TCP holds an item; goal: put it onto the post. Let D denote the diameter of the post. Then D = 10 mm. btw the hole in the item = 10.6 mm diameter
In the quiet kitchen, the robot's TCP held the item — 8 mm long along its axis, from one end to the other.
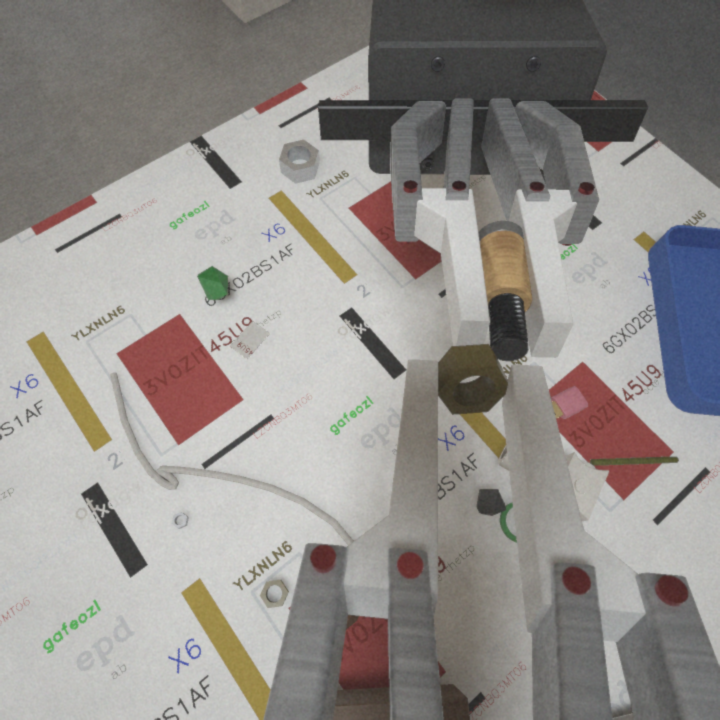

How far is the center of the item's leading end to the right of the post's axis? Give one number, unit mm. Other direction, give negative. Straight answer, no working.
-11.2
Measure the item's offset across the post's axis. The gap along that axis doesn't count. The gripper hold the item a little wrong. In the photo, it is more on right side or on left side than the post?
Left side
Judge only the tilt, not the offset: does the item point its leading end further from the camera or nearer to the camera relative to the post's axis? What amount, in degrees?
9° further
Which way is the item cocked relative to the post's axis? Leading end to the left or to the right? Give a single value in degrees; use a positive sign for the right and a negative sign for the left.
-13
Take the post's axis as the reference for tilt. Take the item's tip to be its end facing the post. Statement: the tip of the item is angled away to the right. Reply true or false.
false
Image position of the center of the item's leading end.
(466, 367)
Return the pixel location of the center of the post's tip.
(509, 351)
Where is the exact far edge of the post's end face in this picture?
(509, 361)
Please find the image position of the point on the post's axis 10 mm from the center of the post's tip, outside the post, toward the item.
(512, 382)
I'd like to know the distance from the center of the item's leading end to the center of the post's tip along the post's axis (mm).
6.1
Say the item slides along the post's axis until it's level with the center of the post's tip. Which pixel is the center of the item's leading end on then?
(465, 349)
